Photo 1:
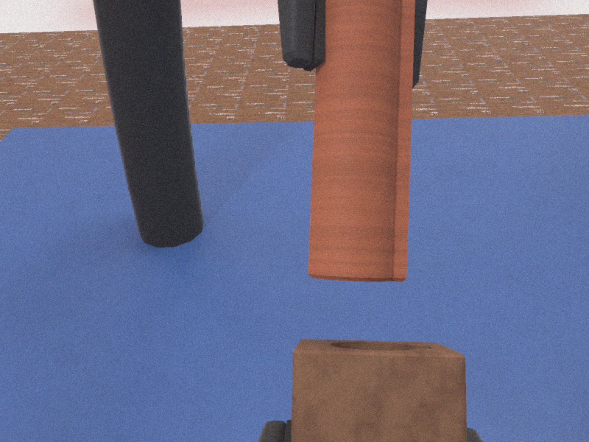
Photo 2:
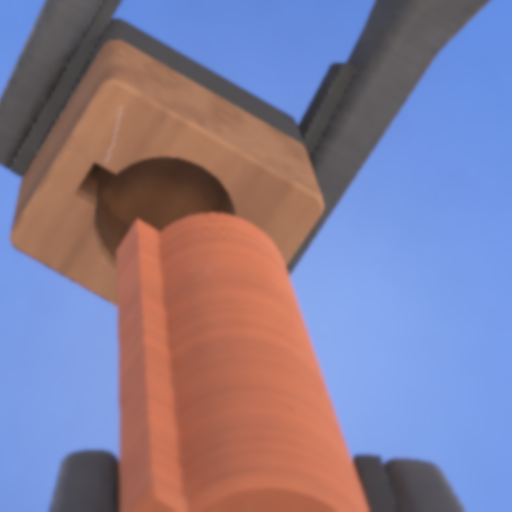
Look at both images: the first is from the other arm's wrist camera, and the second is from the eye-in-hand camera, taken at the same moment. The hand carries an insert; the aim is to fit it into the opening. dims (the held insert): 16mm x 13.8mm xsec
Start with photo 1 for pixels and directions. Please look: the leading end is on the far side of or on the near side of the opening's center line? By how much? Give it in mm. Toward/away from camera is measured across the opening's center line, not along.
near side, 1.3 mm

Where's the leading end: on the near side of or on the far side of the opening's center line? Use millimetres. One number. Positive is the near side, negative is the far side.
1.3

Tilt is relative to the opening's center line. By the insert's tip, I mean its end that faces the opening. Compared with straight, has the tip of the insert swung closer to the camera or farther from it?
farther

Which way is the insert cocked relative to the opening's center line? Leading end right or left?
left

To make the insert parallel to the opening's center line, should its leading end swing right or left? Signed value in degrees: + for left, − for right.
-2
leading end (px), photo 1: [349, 279]
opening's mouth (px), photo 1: [373, 345]
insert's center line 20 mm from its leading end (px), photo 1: [353, 158]
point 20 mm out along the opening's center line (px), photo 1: [373, 224]
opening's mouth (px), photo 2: [164, 223]
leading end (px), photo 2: [211, 282]
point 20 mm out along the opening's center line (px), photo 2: [170, 317]
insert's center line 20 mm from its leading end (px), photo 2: [229, 377]
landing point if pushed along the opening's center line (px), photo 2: [205, 234]
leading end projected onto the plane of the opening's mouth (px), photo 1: [348, 345]

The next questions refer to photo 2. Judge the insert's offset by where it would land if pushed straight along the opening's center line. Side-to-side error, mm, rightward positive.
3.9 mm
